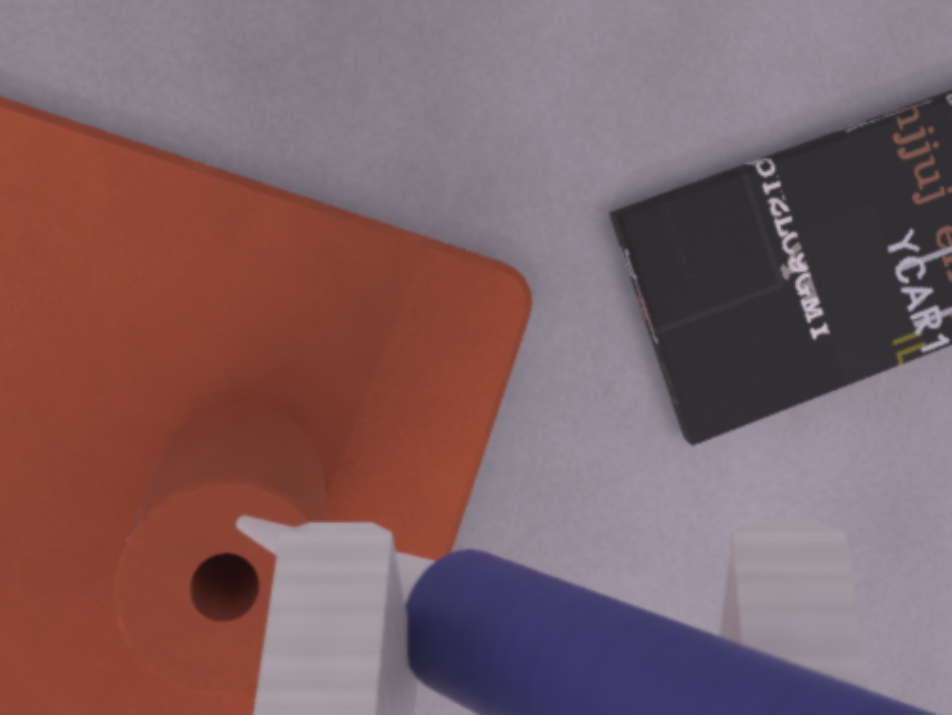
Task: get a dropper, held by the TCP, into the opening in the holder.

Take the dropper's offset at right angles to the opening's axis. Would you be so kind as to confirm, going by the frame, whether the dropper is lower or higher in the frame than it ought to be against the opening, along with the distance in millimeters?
Higher, 13 mm
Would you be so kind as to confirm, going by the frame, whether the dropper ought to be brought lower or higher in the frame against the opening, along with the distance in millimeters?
Lower, 13 mm
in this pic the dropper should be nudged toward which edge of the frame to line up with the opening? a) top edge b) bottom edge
b
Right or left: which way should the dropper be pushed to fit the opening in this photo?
It should be pushed to the left.
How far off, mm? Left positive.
-2 mm
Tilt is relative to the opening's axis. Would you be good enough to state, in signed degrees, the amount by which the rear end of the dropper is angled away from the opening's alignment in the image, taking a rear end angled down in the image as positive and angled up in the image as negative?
-4°
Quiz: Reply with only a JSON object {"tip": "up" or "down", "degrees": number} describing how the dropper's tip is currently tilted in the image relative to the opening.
{"tip": "down", "degrees": 4}
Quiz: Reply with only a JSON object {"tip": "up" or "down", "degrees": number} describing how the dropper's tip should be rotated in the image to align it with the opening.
{"tip": "up", "degrees": 4}
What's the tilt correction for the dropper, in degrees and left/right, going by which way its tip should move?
23° right
